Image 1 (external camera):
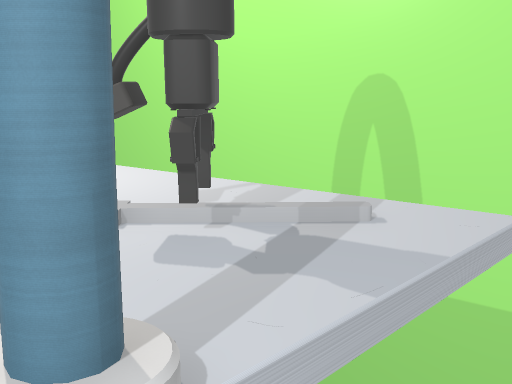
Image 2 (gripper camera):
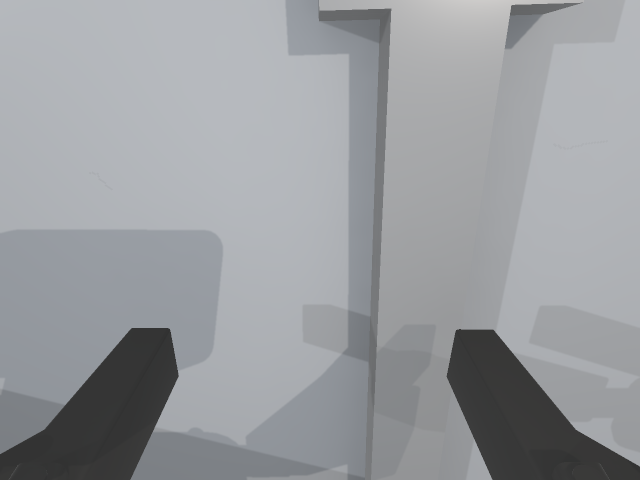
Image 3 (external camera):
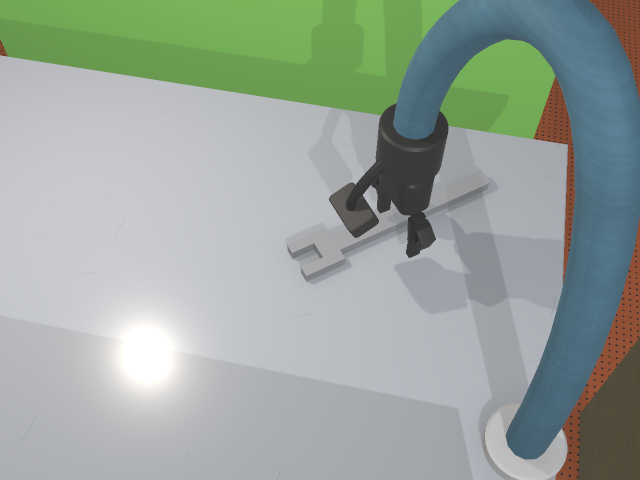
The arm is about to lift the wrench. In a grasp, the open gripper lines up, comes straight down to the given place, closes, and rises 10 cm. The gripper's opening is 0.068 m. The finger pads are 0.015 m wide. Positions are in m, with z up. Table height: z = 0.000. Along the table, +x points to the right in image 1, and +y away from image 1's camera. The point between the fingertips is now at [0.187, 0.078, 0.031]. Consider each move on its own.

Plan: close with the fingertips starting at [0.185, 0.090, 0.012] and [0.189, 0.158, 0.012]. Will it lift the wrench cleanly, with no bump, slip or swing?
Yes.

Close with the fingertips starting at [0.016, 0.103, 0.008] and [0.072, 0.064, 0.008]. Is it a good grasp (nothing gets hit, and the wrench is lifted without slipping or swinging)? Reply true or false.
false

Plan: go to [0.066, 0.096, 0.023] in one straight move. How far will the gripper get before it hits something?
All the way

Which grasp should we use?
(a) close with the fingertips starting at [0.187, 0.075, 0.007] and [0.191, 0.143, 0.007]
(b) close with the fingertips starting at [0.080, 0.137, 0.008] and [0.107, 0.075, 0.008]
(a)

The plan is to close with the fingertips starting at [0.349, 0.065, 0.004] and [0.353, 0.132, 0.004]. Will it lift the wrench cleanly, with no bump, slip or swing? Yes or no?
No

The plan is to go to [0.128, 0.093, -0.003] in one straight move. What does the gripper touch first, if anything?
The wrench

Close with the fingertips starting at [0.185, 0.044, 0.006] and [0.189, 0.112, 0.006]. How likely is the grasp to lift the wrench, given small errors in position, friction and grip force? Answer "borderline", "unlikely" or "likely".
unlikely

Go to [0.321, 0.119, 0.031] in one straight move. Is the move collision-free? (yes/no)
yes

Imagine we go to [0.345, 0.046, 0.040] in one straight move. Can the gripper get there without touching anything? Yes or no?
Yes

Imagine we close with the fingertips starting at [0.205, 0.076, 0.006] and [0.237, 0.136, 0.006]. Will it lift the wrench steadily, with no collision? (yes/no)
no

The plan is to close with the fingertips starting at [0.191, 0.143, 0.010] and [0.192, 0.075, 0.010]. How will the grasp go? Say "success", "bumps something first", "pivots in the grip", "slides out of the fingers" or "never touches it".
success

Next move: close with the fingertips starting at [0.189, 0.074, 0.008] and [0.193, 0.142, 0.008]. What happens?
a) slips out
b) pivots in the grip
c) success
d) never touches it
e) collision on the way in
c

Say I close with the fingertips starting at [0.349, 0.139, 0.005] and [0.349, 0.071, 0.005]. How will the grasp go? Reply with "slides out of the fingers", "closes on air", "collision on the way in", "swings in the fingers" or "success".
swings in the fingers
